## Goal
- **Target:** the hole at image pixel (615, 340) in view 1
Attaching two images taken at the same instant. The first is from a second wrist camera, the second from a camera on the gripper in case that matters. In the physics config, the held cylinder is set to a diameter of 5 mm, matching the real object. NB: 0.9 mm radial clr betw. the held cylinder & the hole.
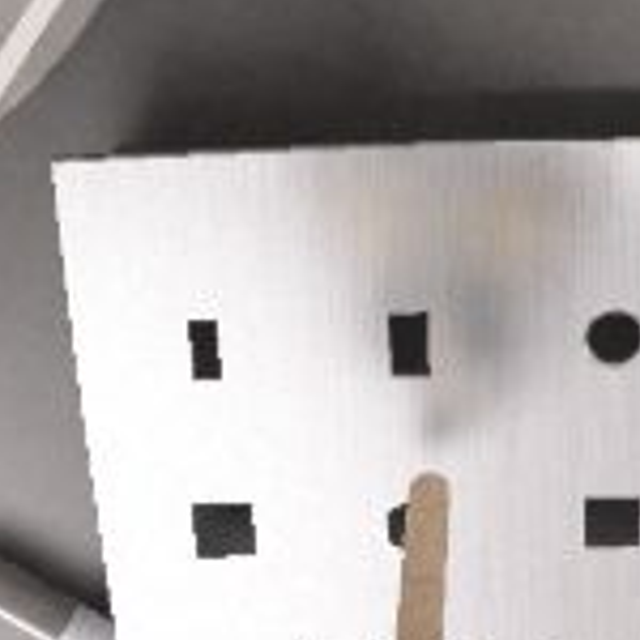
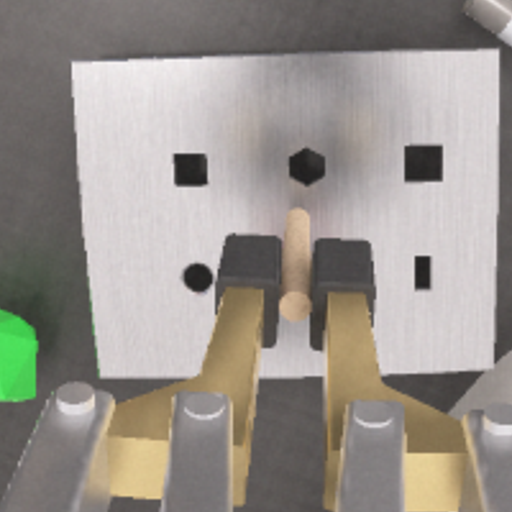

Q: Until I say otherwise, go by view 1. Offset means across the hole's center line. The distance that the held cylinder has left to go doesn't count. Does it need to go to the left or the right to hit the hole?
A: right

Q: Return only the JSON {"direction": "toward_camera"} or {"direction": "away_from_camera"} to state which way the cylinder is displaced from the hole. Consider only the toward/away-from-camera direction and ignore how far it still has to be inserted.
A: {"direction": "away_from_camera"}
